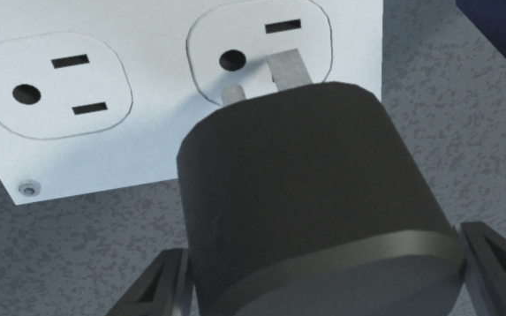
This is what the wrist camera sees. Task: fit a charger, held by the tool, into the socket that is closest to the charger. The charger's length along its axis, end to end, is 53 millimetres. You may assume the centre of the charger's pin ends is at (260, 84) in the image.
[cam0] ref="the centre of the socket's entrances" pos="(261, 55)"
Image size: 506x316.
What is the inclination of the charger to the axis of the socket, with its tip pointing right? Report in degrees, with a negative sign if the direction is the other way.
-6

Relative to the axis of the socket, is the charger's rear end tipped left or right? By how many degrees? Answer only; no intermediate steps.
right, 6°

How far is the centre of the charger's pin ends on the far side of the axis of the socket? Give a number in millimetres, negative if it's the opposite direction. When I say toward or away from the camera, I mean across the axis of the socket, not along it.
3.0
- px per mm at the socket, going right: 4.9
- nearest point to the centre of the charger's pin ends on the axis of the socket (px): (264, 71)
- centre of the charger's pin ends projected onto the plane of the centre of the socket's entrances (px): (257, 68)
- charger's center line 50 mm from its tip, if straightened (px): (301, 311)
